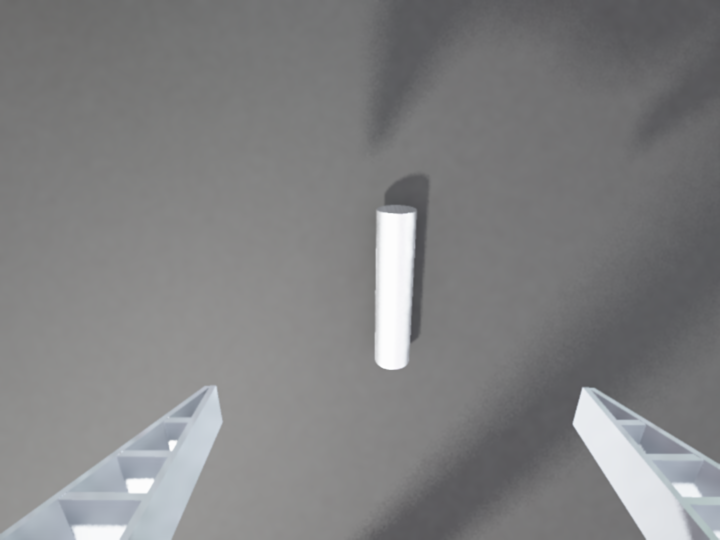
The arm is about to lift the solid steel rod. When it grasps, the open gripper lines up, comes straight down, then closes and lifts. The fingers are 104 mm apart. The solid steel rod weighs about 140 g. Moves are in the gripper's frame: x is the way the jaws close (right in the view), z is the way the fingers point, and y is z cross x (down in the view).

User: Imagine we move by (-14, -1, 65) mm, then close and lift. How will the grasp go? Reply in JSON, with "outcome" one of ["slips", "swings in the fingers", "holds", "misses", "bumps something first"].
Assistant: {"outcome": "misses"}

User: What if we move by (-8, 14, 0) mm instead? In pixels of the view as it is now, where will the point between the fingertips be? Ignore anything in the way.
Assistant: (368, 441)

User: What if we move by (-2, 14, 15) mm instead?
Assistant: (387, 406)

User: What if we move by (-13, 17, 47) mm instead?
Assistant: (356, 358)

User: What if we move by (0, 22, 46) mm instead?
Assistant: (386, 369)

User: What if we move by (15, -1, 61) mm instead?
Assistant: (421, 305)

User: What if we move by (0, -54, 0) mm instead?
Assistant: (406, 223)

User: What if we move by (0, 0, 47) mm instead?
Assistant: (388, 322)

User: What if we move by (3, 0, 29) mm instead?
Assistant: (400, 348)
